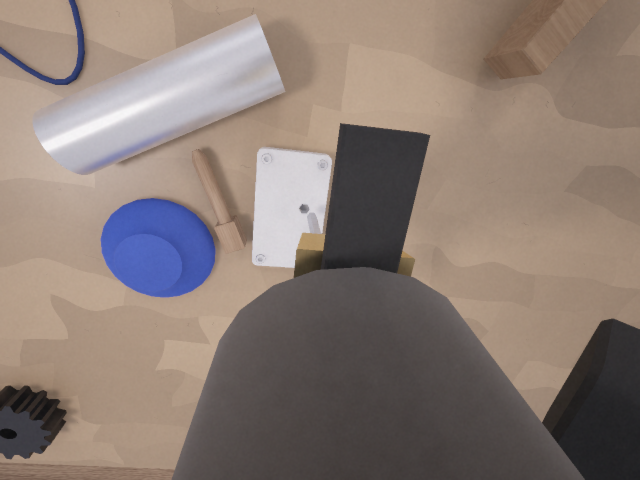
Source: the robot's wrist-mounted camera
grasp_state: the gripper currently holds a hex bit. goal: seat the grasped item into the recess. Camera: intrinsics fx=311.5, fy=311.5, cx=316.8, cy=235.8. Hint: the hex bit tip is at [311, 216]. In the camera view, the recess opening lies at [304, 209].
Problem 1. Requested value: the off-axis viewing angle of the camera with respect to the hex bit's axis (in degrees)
19 deg
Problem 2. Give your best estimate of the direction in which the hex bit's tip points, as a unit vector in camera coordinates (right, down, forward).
[-0.09, -0.38, 0.92]
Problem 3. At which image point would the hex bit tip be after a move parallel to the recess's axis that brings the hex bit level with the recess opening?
[310, 211]
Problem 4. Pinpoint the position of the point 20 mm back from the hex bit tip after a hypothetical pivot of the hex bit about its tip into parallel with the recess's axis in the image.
[314, 228]
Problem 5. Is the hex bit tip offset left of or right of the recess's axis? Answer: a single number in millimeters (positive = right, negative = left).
3.4
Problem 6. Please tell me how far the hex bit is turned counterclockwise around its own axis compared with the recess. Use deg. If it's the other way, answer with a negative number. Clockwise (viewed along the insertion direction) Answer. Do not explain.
1
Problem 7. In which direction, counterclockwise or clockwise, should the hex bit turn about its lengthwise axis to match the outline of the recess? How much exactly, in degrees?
Clockwise, 1 deg
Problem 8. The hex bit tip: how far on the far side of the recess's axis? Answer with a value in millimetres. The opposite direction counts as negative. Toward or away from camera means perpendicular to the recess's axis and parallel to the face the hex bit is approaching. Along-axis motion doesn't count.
2.0
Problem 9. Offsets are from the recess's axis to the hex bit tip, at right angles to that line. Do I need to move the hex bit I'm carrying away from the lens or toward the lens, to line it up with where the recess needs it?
I need to move it toward the lens.
